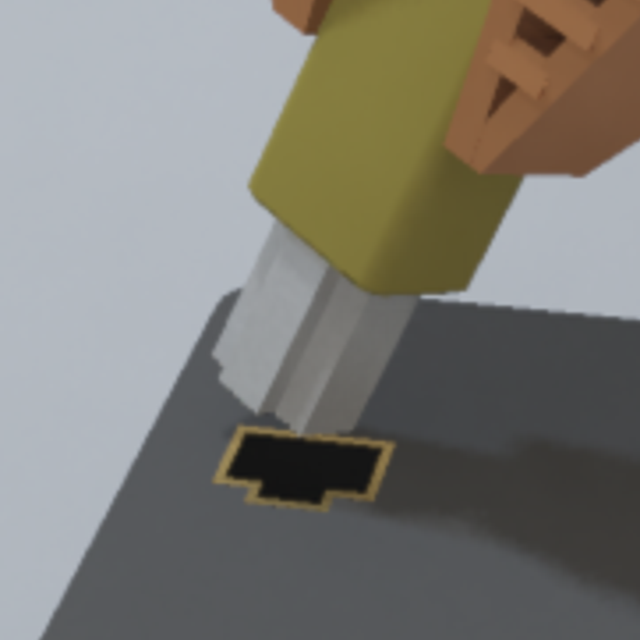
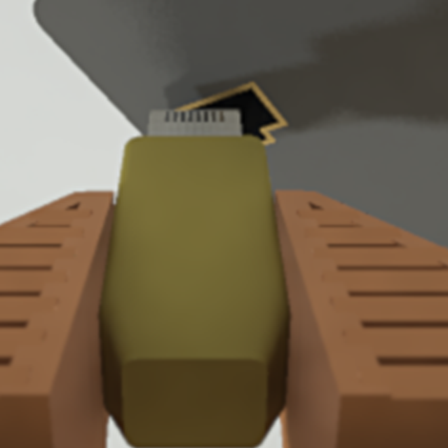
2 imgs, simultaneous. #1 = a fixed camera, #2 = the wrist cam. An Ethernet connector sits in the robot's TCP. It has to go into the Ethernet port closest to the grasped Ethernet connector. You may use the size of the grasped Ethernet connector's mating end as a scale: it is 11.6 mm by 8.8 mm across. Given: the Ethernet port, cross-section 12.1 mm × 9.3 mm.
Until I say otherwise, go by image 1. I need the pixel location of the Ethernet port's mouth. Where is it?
(304, 462)
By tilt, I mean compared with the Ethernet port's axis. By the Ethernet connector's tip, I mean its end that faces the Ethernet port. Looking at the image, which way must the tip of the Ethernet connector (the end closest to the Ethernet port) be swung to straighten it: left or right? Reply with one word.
right
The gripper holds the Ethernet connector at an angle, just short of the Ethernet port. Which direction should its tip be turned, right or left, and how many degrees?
Right, 26 degrees
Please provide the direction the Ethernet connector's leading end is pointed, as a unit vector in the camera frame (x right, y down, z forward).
[-0.41, 0.82, 0.40]
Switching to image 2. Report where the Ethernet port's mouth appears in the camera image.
(229, 117)
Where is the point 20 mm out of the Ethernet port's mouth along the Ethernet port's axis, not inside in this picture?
(196, 233)
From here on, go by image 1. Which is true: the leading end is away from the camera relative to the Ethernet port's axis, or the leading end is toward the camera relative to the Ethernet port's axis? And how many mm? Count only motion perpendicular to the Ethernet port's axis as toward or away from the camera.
Away, 3 mm
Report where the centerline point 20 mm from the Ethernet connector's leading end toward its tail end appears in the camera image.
(381, 189)
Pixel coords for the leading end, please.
(281, 395)
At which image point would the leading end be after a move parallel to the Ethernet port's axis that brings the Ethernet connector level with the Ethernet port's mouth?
(282, 440)
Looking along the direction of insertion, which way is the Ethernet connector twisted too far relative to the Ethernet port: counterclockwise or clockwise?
clockwise
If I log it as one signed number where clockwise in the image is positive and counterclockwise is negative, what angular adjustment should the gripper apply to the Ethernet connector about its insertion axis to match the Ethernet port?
-33°
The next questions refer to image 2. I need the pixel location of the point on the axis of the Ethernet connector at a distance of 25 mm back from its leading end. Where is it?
(194, 228)
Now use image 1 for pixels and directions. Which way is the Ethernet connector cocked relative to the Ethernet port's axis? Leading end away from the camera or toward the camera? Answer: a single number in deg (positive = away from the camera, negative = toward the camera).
-6
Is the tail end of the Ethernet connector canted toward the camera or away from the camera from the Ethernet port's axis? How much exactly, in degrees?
Away, 6°
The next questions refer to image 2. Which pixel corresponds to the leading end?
(194, 132)
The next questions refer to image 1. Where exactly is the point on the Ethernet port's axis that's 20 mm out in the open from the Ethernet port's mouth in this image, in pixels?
(297, 251)
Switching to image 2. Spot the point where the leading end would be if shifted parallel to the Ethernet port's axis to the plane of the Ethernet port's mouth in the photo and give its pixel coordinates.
(201, 108)
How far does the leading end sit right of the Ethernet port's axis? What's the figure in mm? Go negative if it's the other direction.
-4
